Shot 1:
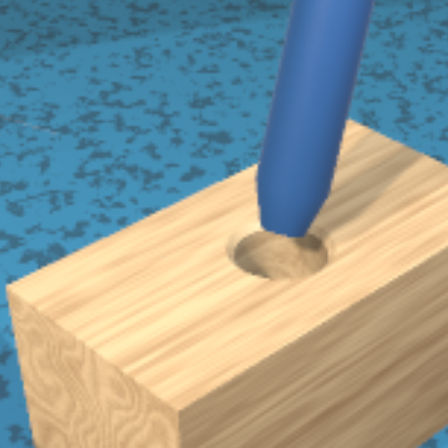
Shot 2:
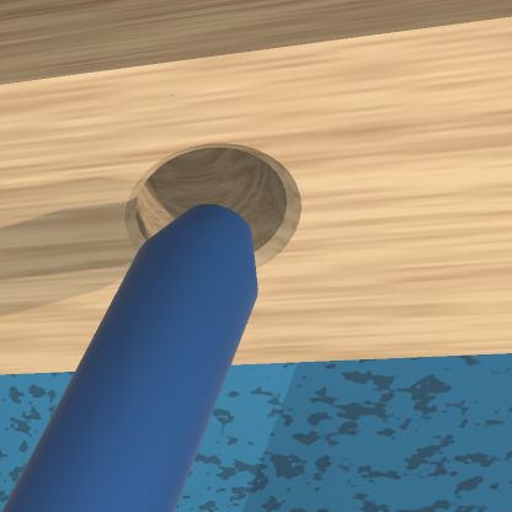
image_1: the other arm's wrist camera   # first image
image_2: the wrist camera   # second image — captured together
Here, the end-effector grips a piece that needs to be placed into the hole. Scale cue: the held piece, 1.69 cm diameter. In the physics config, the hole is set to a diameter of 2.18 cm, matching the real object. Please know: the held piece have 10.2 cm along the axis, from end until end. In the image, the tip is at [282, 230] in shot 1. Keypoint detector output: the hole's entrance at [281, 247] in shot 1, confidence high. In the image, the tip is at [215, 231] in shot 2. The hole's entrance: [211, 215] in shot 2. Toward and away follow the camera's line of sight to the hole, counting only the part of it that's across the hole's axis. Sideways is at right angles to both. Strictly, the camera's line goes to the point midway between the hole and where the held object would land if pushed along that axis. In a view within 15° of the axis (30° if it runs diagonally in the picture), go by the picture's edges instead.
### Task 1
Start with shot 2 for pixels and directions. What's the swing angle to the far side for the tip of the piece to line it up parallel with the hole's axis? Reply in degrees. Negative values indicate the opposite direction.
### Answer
2

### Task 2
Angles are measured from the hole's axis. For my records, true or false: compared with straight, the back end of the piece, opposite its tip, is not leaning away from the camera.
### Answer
False

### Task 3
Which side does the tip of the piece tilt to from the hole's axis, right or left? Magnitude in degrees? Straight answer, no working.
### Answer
23° right

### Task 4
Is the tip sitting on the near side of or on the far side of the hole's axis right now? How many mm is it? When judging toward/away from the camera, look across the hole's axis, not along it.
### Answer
0.5 mm to the near side
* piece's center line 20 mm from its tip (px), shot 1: [302, 142]
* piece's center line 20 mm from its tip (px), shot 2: [172, 327]
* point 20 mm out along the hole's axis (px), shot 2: [228, 300]
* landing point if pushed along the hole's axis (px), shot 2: [211, 212]
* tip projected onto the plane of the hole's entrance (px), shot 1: [282, 248]

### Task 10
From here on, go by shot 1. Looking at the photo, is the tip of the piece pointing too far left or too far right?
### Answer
It's pointing too far left.

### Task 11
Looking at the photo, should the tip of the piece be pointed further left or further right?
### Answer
It should be pointed further right.
